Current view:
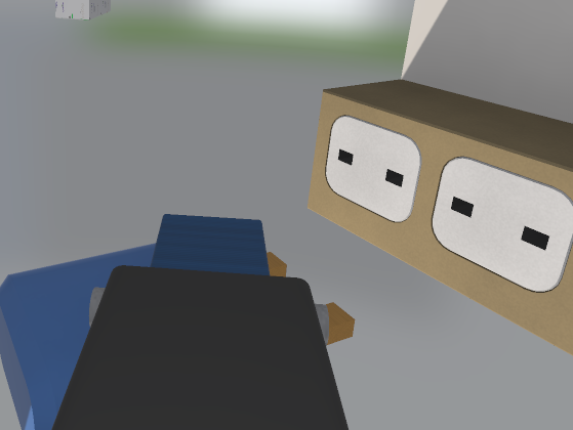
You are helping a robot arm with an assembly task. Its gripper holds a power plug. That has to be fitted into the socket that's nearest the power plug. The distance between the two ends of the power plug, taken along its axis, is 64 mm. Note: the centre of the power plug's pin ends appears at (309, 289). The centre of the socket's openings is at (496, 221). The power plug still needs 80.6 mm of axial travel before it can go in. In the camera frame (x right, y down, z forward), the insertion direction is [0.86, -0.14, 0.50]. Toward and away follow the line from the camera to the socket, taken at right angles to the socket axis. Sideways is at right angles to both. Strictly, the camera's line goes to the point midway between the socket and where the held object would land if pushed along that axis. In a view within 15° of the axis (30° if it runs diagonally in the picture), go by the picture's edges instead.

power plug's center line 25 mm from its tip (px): (209, 318)
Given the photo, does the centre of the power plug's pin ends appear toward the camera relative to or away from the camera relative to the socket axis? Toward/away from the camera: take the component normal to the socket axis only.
toward
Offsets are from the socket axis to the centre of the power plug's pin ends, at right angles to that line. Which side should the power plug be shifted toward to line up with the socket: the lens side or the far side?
the far side
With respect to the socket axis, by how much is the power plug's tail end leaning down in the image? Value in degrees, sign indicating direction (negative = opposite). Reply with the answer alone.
-3
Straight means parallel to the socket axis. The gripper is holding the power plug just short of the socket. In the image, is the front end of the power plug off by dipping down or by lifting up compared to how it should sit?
down
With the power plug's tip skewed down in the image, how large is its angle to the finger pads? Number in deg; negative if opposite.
0
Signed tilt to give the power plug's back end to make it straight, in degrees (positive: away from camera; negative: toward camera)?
-5°
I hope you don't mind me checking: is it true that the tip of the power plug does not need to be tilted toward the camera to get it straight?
Yes
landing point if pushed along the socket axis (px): (515, 215)
